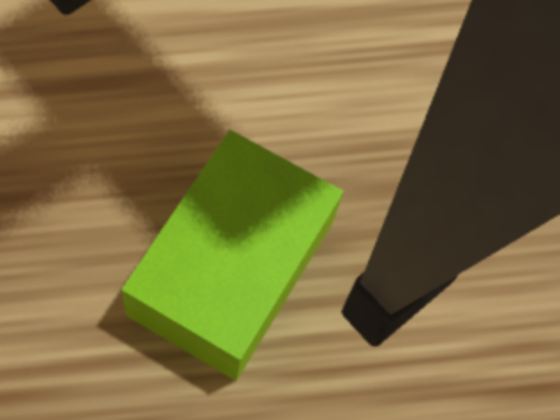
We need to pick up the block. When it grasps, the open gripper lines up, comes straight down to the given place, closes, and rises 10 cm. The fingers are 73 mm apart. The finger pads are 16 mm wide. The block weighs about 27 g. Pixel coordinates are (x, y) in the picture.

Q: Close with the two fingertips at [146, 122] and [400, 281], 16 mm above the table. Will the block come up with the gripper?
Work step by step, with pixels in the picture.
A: Way in: clear.
The fingers overlap it by 3 mm from their tips.
Width at the pads: 31 mm
Once gripped, the pads press on it head-on.
Weight: about 27 g
Center of mass: [233, 254], 15 mm horizontally from the middle of where it's gripped
The pads can hold that.
Answer: Yes
